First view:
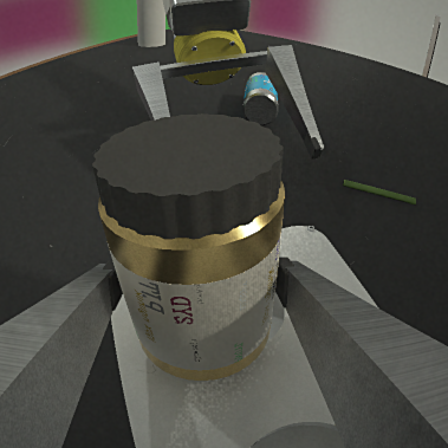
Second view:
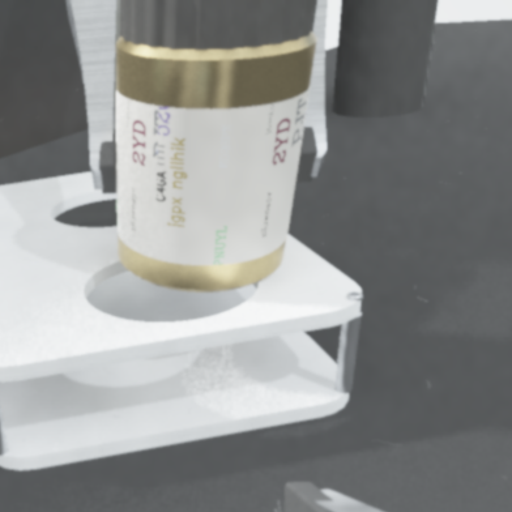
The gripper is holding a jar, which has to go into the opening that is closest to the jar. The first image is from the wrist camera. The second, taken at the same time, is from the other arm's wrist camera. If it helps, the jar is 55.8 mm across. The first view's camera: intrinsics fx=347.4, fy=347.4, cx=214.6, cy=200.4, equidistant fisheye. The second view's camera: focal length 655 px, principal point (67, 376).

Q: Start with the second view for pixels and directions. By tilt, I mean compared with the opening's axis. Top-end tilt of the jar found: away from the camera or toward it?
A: The top end is tilted 4.6° toward the camera.

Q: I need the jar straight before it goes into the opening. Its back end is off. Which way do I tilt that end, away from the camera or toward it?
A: Away from the camera.

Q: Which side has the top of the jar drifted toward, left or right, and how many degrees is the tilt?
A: Right, 4.1°

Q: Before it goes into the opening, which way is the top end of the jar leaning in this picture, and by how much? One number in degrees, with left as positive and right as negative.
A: -4.1°

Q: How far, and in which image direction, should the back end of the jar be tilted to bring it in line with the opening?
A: 4.1° to the left

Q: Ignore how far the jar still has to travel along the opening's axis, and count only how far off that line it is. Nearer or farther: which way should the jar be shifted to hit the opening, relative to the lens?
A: Nearer

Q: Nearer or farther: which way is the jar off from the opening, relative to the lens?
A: Farther

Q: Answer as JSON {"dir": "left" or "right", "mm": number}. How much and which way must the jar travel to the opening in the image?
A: {"dir": "left", "mm": 10.0}

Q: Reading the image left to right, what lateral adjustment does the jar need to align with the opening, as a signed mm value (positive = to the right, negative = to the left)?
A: -10.0 mm
